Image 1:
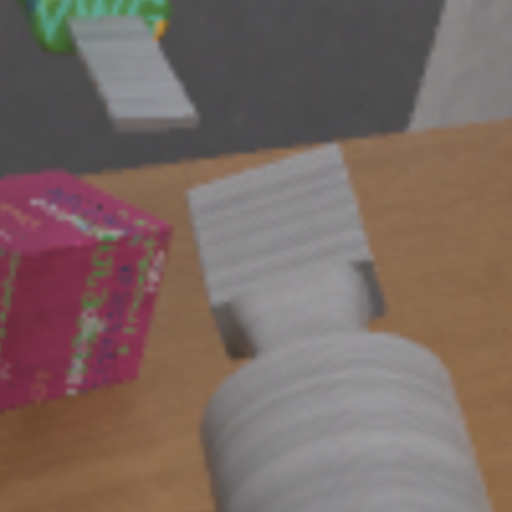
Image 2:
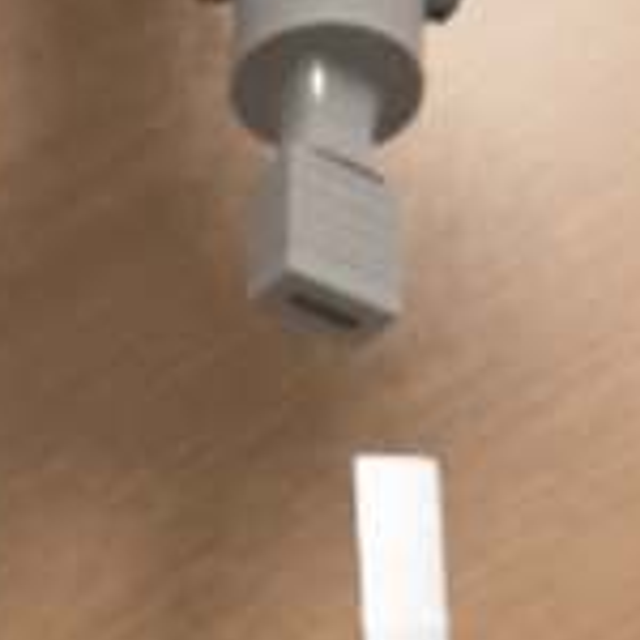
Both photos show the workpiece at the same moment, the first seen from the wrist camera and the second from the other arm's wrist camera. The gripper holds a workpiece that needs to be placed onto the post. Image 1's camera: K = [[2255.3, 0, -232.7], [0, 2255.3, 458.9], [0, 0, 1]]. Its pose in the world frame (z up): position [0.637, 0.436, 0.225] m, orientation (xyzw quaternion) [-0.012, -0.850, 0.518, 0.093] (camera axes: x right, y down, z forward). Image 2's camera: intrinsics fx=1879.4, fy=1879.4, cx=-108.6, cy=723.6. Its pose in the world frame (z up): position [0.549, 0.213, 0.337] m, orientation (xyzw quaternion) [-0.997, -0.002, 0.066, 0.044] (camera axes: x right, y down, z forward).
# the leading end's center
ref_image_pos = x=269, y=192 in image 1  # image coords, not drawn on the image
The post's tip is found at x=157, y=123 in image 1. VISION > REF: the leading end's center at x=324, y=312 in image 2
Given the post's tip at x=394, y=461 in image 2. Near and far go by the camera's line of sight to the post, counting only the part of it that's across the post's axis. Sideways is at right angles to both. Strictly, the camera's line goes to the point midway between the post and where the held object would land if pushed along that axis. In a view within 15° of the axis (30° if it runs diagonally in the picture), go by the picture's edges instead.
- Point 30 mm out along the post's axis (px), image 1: x=254, y=305
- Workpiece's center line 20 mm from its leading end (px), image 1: x=311, y=361
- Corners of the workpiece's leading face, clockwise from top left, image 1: x=183, y=188, x=336, y=139, x=354, y=196, x=204, y=243
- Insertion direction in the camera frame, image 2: [-0.01, 0.97, -0.23]
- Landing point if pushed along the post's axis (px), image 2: x=331, y=457
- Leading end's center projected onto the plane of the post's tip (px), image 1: x=222, y=113
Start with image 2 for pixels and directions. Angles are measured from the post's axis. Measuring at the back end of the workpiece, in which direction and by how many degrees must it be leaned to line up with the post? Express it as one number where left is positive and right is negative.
+2°
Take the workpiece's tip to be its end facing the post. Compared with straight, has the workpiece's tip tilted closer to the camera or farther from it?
Closer to the camera.
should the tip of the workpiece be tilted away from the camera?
yes
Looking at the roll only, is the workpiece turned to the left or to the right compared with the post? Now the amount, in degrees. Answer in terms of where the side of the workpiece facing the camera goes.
25° right
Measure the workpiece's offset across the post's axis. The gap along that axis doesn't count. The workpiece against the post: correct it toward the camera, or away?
away
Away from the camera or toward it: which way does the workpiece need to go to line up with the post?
away
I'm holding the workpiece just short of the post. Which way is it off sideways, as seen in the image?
Left.
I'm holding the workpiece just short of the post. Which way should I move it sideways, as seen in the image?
Right.
